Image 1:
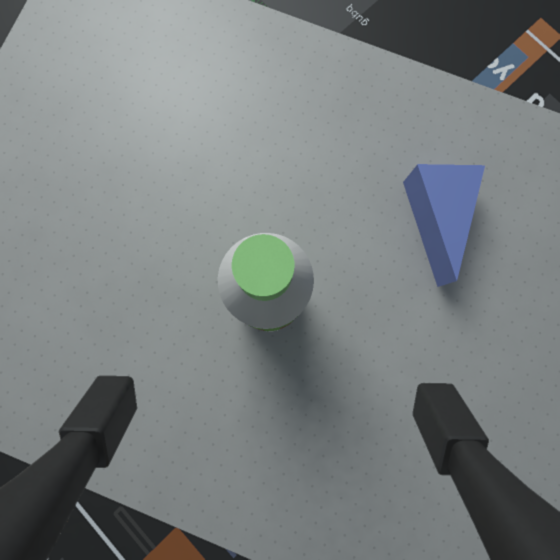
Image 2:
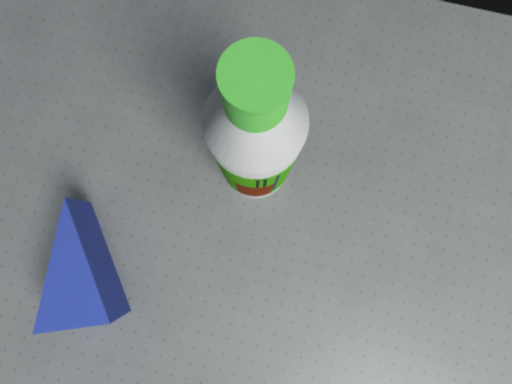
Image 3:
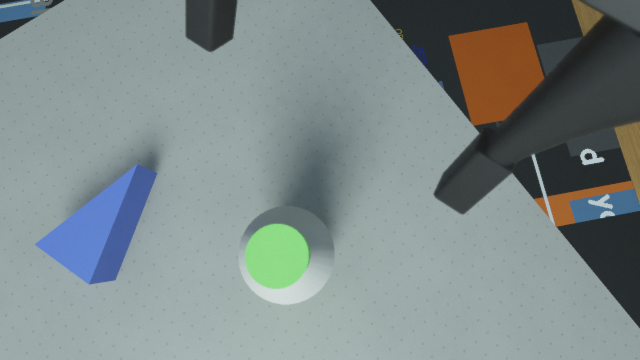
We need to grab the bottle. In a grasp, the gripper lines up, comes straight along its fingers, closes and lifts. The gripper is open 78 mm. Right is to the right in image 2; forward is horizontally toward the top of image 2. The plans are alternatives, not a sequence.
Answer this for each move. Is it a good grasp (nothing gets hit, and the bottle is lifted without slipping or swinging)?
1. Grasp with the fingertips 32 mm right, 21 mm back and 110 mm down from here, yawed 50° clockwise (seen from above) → No
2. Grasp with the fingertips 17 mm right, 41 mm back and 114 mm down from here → Yes
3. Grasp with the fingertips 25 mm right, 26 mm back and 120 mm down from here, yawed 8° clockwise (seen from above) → No
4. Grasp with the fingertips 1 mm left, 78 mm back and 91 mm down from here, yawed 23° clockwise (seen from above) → No
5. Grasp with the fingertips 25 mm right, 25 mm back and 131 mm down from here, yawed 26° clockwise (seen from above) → No
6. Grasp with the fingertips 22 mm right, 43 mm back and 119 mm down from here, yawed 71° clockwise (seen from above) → Yes
